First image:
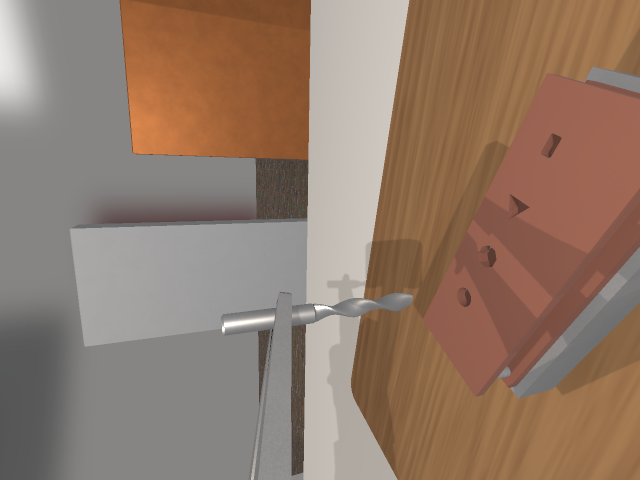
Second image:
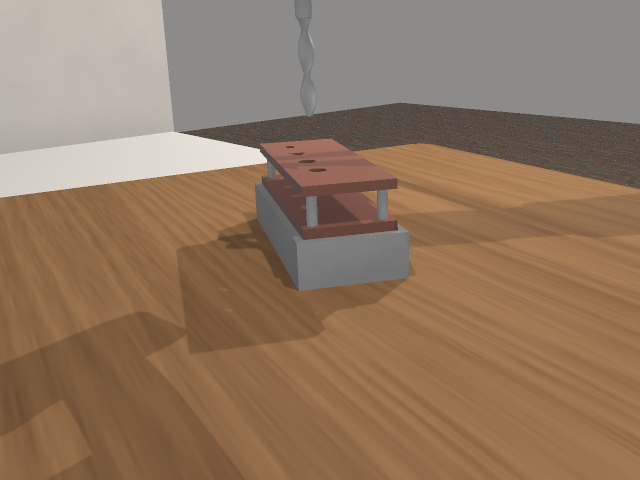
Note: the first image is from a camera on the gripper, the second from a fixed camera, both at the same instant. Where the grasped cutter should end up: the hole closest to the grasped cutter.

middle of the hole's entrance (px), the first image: (463, 297)
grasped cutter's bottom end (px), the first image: (409, 300)
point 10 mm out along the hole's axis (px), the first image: (445, 299)
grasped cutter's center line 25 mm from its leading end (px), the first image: (356, 307)
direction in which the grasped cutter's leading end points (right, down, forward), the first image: [0.95, -0.06, 0.30]
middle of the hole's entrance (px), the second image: (317, 170)
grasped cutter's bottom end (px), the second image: (309, 115)
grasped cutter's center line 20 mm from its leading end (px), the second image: (307, 71)
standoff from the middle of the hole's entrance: 27 mm
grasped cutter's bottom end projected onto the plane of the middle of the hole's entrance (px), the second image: (311, 171)
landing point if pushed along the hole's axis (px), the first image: (458, 294)
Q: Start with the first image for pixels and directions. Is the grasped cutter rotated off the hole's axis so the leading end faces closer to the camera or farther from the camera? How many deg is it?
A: 3° closer
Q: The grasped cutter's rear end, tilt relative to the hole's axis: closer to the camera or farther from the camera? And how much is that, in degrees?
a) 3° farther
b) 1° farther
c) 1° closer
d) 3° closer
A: a
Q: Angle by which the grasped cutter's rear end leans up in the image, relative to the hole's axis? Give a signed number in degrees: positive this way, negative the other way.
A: 0
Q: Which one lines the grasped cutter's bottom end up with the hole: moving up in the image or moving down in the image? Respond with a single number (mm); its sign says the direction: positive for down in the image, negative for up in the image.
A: 2
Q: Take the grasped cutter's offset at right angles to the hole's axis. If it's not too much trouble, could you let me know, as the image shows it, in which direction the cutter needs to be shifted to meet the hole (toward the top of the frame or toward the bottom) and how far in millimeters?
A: Toward the bottom of the frame, 2 mm
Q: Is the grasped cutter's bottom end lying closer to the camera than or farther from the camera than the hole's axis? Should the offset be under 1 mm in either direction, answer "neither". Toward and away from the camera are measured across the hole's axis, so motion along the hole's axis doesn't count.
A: farther
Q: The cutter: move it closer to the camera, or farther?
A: Closer
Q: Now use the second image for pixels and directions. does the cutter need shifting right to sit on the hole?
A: yes
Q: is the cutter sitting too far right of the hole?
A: no
